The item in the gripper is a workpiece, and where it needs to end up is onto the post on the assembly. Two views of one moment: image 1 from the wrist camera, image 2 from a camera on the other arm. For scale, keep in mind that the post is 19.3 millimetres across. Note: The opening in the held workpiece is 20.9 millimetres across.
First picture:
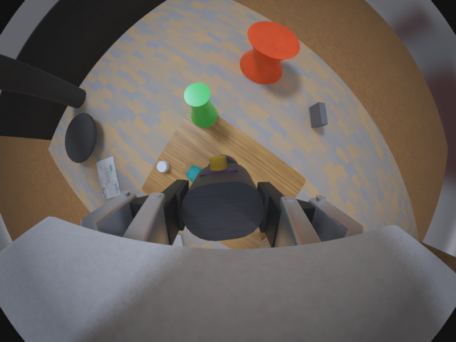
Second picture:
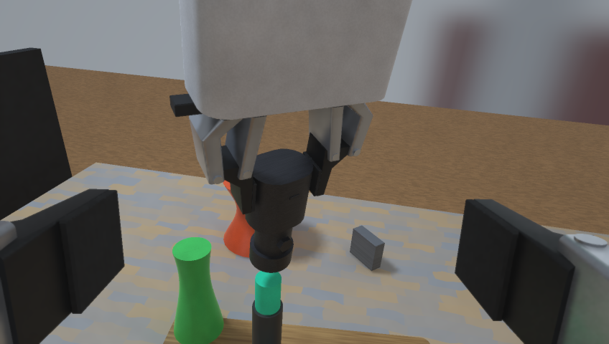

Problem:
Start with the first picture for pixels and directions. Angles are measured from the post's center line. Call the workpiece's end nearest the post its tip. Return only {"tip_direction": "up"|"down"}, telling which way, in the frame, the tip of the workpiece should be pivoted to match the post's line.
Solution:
{"tip_direction": "down"}
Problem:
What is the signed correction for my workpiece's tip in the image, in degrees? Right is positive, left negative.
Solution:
-2°
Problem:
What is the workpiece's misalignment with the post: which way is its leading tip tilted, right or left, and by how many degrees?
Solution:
Right, 2 degrees
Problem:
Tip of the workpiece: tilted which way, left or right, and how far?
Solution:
2° to the right
